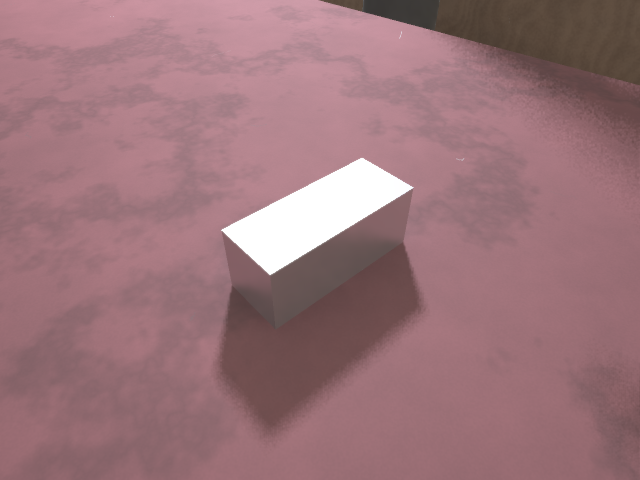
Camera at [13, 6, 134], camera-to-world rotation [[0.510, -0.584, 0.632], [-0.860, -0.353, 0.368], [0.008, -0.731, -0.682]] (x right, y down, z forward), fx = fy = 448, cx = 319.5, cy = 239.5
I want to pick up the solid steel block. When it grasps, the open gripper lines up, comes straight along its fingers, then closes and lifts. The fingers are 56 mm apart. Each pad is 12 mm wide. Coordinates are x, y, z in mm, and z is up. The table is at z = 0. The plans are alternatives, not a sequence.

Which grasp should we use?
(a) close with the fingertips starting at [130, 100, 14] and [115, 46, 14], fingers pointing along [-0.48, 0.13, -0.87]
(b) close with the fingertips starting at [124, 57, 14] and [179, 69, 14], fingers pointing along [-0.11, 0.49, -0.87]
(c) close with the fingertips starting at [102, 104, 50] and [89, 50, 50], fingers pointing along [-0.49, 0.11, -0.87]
(a)
